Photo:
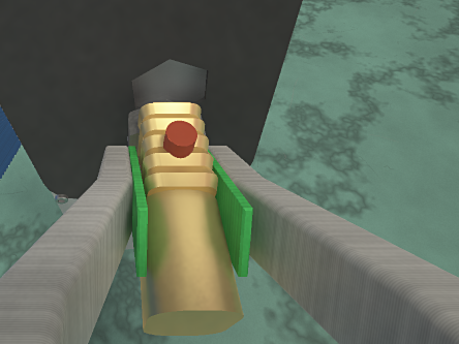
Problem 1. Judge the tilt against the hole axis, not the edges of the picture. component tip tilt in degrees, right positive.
3

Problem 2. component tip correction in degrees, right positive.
-3

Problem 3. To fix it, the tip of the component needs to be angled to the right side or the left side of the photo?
It needs to be angled to the left side.

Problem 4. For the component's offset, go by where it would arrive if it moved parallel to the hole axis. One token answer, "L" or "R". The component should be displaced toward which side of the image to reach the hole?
R

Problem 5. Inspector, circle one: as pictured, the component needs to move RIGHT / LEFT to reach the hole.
Right

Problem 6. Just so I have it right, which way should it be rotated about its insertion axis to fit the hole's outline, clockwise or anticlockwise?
Anticlockwise

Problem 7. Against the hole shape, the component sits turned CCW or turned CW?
CW

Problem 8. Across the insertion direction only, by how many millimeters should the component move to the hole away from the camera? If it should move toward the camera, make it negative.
-7.9 mm

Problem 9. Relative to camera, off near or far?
Far
